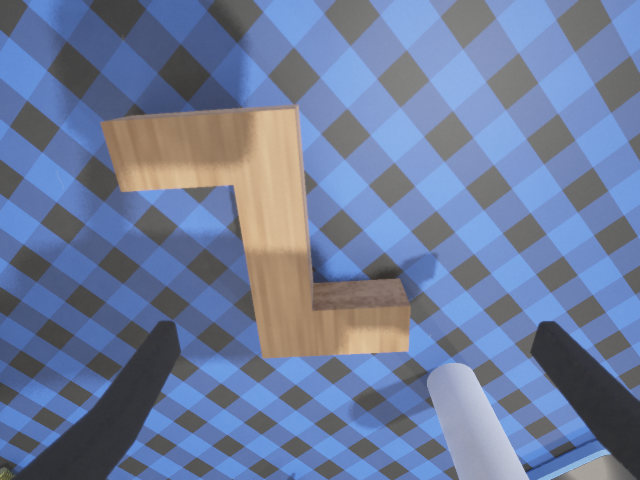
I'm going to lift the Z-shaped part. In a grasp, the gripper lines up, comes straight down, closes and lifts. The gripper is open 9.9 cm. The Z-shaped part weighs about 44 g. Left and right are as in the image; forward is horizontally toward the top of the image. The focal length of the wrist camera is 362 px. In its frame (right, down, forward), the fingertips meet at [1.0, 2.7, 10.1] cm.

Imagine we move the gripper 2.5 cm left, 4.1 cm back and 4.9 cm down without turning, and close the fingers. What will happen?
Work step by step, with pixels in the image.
Open fingertips: [176, 339] and [397, 339]
Their height above the table: 0.5 cm
Way in: clear.
The fingers overlap it by 1.6 cm from their tips.
They only catch its edge, so the first finger pushes it aside.
Answer: A finger catches its edge, and pushes it aside.

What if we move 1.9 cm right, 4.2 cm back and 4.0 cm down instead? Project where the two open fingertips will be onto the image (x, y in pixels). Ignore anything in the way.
[271, 353] and [503, 354]
